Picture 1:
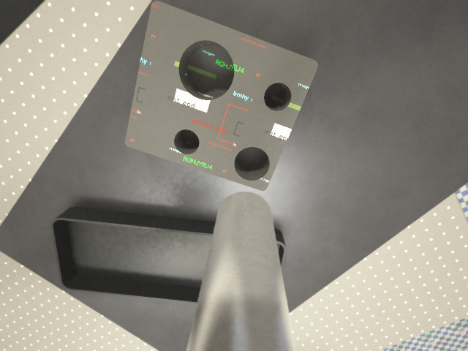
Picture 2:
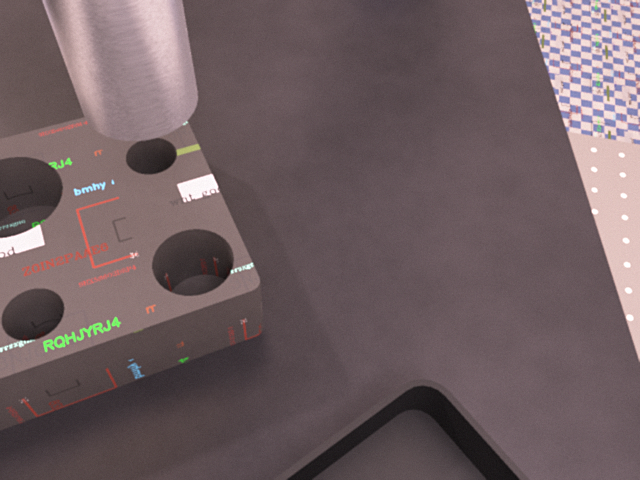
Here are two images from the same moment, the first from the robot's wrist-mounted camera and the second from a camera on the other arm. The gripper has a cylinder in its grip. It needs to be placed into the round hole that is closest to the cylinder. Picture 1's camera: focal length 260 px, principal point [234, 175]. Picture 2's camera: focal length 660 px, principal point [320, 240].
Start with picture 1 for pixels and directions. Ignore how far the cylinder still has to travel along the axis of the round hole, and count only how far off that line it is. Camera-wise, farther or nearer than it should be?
Farther

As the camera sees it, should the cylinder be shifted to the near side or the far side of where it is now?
the near side

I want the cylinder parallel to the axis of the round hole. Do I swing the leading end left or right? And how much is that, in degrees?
left, 1°

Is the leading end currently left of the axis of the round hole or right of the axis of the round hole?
left

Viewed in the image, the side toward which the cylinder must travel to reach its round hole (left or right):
Right

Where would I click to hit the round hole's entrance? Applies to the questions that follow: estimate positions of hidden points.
[251, 164]

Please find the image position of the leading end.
[244, 216]

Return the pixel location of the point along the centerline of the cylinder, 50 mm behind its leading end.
[242, 279]

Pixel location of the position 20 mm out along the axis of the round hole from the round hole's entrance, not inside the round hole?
[252, 171]

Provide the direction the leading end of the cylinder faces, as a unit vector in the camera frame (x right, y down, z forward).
[0.05, -0.35, 0.94]

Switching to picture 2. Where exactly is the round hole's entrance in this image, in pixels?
[193, 261]

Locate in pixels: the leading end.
[140, 100]

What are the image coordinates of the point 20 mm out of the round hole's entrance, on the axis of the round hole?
[186, 229]

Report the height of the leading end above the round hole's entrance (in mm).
87 mm

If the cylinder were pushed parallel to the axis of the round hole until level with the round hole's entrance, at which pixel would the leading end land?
[183, 275]

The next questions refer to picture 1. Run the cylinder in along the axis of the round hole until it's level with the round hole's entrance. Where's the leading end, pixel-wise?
[244, 167]
